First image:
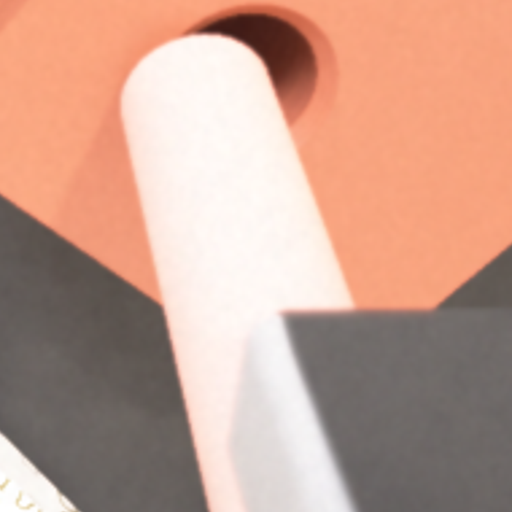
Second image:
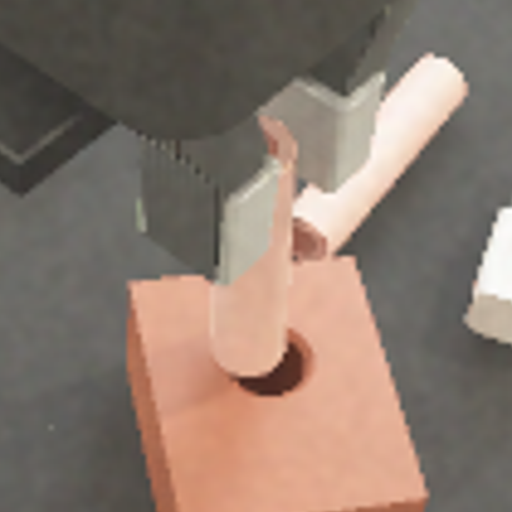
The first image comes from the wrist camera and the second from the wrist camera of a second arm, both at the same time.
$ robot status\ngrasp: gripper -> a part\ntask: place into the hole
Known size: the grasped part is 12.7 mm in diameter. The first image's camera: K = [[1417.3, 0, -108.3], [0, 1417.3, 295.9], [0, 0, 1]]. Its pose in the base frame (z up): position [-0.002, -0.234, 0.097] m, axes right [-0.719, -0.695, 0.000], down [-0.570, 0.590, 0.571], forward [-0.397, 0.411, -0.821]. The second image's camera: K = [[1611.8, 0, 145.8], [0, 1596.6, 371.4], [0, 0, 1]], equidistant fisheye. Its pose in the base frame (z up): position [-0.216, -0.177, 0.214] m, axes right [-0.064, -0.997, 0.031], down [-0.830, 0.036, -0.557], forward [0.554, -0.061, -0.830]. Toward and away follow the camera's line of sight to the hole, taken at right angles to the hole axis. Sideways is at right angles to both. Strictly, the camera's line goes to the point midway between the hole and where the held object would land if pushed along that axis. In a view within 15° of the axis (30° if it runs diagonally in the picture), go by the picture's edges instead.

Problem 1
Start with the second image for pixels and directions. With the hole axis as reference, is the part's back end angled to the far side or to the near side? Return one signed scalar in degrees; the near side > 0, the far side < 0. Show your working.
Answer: If it were straight, the part would be seen about 35° from end-on
It's seen about 30° from end-on
Its back end leans 35 - 30 = 5° to the near side, so its tip points to the far side
Answer: 5

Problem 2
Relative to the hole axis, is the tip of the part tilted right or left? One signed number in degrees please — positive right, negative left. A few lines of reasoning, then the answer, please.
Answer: Tip at (248, 344)
20 mm back along its center line: (249, 283)
If it were straight, that would be at (258, 274)
The difference has a component of 7.1 px left
At about 6.18 px/mm, that's 7.1 / 6.18 = 1.1 mm
Its back end leans asin(1.1 / 20) = 3° that way, so its tip points right
Answer: 3

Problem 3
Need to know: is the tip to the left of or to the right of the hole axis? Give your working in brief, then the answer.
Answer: Tip at (248, 344), hole at (268, 360)
Gap along the axis ≈ 0.9 mm
Pushed straight in, it lands at (247, 347)
Its miss has a component of 23.0 px left
Scale that way ≈ 5.8 px/mm
Offset = 23.0 / 5.8 = 4.0 mm
Answer: left

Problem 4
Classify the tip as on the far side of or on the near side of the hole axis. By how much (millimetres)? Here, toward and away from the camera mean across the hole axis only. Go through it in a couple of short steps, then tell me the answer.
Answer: The second image: tip at (248, 344), hole at (268, 360)
The first image: tip at (194, 99), hole at (244, 90)
Let g be the gap along the axis, d the offset away from the second image's camera, and s the offset to the right in the second image
s ≈ -4.0 mm
In the second image it looks 2.1 mm out along the axis: 0.57 g + 0.82 d + 0.01 s = 2.1
In the first image it looks -1.1 mm out along the axis: 0.5 g - 0.87 d - 0.06 s = -1.1
Solving: g = 0.8 mm, d = 2.0 mm
Answer: far side, 2.0 mm
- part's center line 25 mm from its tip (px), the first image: (251, 290)
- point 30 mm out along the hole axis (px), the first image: (333, 286)
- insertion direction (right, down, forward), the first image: [0.00, -0.57, 0.82]
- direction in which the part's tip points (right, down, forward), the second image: [0.04, 0.48, 0.88]
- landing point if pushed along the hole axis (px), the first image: (192, 95)
